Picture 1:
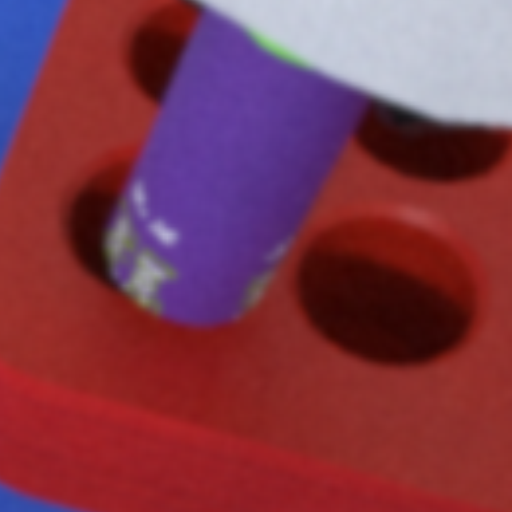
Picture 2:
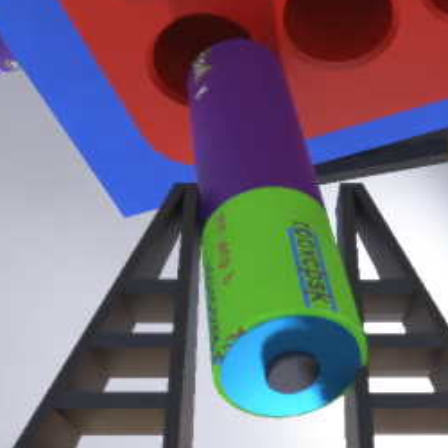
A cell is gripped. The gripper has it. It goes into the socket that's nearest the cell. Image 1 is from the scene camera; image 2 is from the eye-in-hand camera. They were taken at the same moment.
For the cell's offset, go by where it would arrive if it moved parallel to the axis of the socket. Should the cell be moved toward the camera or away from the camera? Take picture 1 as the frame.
away from the camera
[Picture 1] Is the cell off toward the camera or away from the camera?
toward the camera
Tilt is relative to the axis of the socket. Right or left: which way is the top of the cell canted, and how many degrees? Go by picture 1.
Right, 10 degrees
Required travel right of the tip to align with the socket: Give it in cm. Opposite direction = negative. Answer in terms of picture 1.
-0.38
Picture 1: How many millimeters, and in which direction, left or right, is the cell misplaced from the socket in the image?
3.8 mm, right
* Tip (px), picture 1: (186, 256)
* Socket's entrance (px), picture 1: (158, 220)
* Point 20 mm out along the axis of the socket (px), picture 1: (178, 107)
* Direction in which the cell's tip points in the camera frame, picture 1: [-0.20, 0.57, 0.80]
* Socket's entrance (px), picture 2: (205, 62)
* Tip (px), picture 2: (236, 80)
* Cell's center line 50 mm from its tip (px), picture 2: (273, 273)
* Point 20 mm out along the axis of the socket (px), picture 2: (197, 132)
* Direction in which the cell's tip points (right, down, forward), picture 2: [-0.13, -0.46, 0.88]
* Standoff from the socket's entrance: 0.15 cm
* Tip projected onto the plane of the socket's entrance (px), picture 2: (236, 76)
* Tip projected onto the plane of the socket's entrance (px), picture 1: (185, 264)
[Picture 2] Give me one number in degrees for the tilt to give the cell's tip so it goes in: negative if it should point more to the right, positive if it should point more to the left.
-7°
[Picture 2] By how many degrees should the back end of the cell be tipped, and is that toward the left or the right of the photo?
7°, toward the left.
